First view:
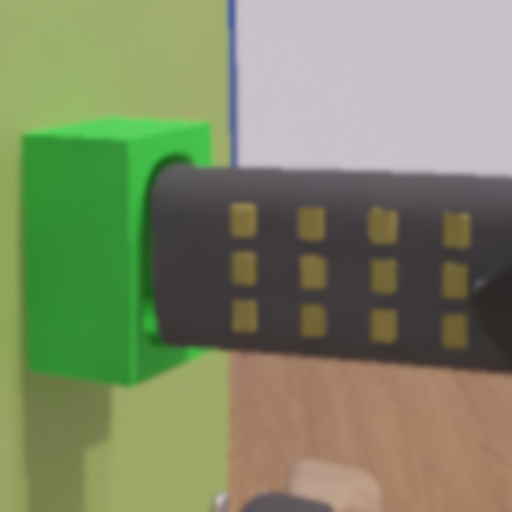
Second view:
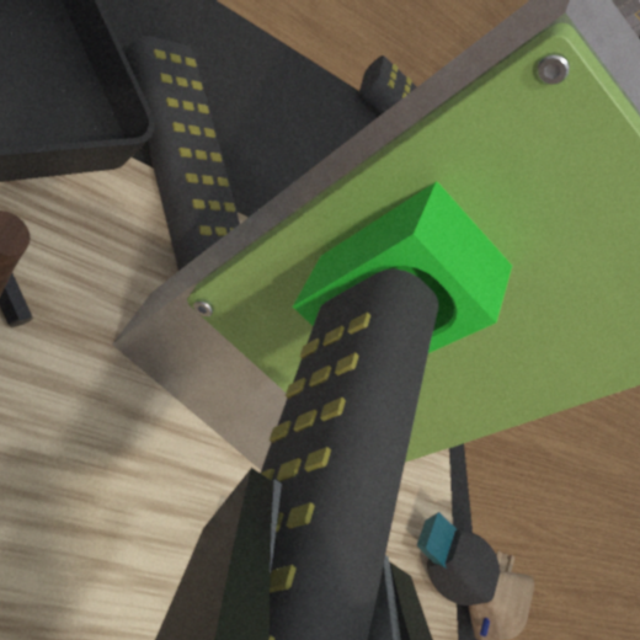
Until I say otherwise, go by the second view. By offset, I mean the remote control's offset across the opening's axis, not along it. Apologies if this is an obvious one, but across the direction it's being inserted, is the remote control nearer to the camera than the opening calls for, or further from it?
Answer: nearer
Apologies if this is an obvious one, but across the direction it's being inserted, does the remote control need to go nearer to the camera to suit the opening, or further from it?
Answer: further
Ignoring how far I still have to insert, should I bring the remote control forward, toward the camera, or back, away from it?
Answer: I should bring it back.
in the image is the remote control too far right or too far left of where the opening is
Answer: too far left
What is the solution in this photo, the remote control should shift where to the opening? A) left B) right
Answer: B
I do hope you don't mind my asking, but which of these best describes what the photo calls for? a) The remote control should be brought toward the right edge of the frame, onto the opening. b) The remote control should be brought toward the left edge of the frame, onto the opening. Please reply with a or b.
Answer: a
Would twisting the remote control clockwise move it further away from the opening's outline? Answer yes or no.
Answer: Yes
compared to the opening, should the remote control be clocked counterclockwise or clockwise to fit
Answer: counterclockwise
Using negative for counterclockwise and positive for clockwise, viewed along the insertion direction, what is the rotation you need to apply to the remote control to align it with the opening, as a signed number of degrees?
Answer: -1.9°
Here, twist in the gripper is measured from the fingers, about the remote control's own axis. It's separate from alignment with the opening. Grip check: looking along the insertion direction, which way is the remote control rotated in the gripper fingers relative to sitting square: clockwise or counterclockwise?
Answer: Clockwise
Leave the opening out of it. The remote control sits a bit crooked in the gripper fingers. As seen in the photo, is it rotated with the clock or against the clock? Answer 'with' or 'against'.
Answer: with
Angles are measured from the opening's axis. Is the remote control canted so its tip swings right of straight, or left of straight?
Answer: Left
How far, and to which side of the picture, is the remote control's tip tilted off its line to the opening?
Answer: 5.5° to the left
